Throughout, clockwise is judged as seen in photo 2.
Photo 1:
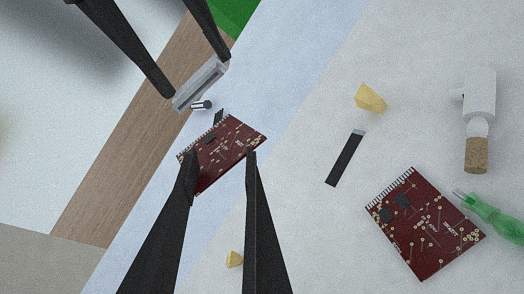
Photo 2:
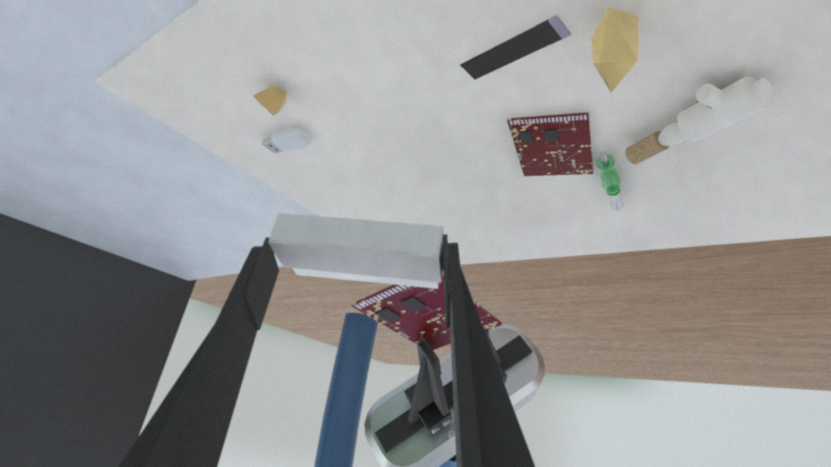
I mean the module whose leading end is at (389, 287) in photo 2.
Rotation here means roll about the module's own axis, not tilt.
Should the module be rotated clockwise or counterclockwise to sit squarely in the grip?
Counterclockwise

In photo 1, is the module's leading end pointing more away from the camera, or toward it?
Away

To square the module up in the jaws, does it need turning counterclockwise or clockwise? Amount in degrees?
32° counterclockwise
